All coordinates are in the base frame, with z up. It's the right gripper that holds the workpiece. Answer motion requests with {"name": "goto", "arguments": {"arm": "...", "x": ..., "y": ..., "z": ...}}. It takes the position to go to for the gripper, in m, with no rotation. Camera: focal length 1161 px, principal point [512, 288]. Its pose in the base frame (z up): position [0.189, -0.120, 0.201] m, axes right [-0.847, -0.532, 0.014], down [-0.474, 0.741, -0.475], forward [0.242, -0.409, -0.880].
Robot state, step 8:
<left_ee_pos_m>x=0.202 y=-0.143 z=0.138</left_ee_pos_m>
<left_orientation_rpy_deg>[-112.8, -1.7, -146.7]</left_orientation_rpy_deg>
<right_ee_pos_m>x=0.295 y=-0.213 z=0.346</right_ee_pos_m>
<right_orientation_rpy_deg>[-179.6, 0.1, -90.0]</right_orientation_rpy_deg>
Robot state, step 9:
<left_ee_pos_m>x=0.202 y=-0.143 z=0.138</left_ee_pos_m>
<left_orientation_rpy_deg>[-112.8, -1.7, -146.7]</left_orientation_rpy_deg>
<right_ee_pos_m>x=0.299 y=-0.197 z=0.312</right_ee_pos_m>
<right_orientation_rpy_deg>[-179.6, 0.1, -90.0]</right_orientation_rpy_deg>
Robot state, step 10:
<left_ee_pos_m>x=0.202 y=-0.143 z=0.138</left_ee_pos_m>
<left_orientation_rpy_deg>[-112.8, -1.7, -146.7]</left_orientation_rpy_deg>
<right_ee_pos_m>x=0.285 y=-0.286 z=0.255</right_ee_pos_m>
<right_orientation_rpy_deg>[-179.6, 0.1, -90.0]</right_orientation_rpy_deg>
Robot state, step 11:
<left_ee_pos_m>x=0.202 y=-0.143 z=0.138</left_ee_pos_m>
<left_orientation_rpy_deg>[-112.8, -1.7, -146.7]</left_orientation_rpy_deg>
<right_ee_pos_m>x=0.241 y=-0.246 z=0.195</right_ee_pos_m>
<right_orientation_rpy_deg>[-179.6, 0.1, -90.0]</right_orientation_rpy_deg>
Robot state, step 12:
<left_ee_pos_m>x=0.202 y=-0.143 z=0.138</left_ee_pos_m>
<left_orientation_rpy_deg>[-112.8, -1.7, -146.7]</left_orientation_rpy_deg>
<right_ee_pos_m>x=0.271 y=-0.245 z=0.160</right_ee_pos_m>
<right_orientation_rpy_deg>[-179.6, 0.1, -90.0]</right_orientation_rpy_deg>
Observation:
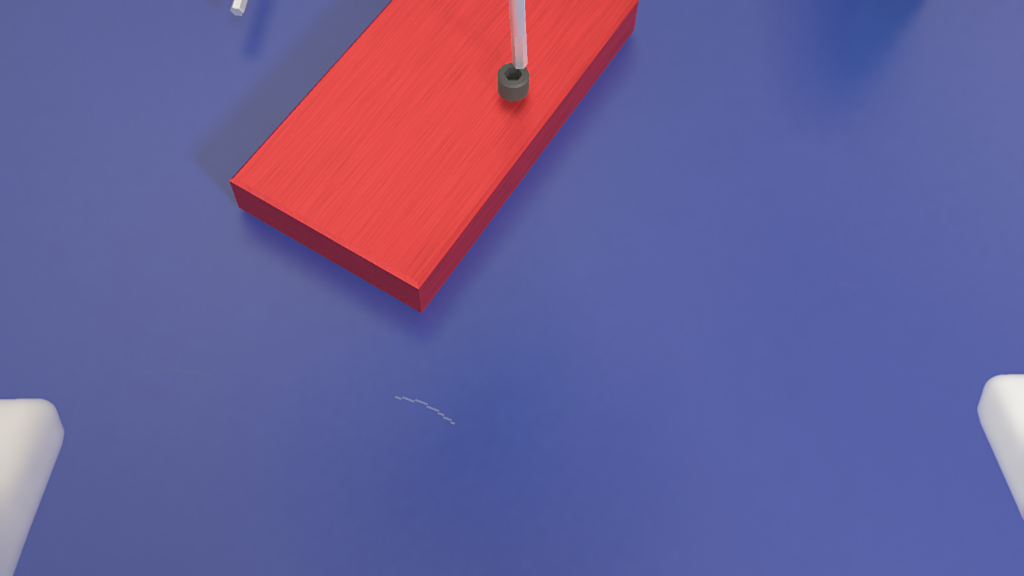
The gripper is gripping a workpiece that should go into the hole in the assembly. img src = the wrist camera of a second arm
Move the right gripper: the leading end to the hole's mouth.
{"name": "goto", "arguments": {"arm": "right", "x": 0.271, "y": -0.242, "z": 0.160}}

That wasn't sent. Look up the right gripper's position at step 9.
x=0.299 y=-0.197 z=0.312
